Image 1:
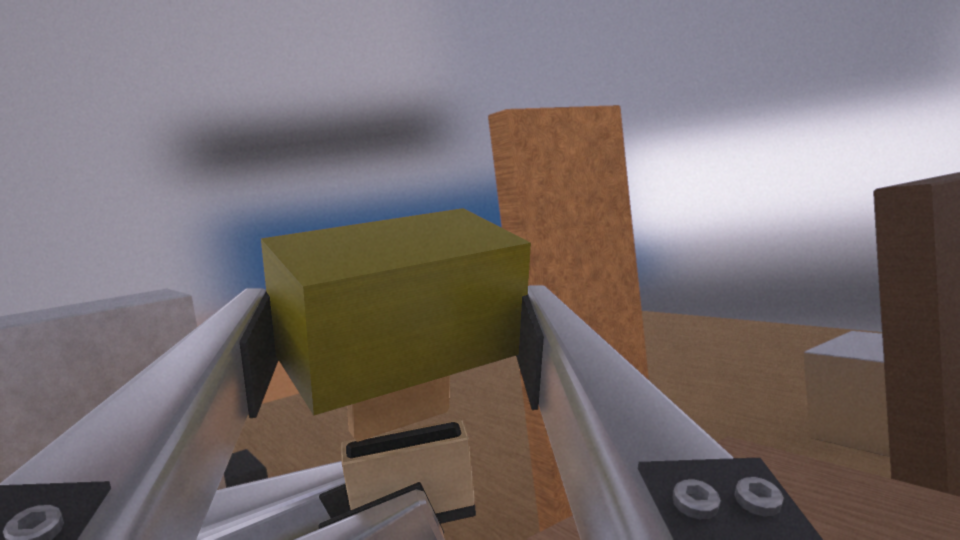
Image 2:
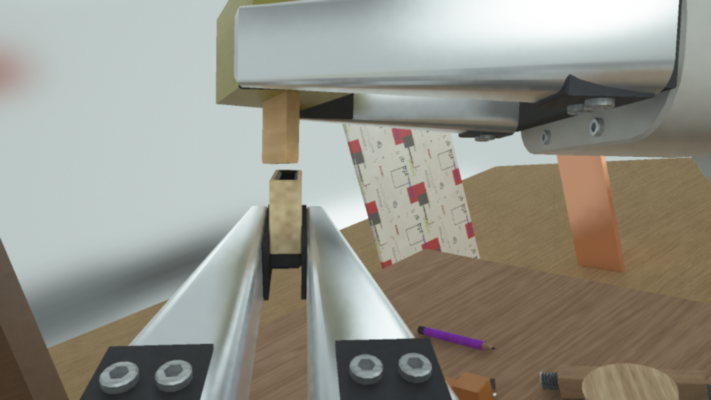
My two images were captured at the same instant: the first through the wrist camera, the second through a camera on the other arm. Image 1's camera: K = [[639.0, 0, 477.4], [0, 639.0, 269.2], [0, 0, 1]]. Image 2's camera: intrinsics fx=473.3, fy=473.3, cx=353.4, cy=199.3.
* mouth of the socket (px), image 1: [404, 439]
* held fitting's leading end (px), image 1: [400, 422]
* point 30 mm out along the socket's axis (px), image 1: [387, 329]
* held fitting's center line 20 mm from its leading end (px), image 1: [399, 349]
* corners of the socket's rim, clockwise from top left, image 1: [350, 444], [454, 424], [457, 434], [350, 456]
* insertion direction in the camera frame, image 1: [0.08, 0.92, 0.38]
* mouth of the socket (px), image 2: [287, 174]
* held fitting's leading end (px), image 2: [278, 163]
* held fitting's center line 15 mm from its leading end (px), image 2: [279, 112]
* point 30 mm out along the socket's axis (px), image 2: [287, 71]
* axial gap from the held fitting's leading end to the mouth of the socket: 3.3 mm
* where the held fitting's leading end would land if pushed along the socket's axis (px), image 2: [278, 174]
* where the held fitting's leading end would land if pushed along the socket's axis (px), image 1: [402, 433]
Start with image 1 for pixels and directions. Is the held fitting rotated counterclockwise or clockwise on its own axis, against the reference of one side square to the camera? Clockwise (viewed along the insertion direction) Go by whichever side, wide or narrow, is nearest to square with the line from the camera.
counterclockwise
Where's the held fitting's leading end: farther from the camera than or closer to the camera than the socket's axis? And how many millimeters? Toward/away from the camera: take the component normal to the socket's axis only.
2.5 mm farther
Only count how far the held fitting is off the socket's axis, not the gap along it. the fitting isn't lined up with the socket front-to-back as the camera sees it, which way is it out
back, away from the camera
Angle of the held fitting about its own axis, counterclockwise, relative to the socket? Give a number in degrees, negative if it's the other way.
19
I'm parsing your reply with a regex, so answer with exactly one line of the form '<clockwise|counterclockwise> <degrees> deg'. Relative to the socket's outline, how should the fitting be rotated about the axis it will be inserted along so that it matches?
clockwise 19 deg
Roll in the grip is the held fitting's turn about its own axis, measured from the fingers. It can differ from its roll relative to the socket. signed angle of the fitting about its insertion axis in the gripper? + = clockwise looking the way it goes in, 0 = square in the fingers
-27°
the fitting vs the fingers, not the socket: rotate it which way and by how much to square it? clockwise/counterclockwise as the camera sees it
clockwise, 27°
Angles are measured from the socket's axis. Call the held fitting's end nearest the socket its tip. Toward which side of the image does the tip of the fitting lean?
Left
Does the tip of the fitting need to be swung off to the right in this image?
Yes.
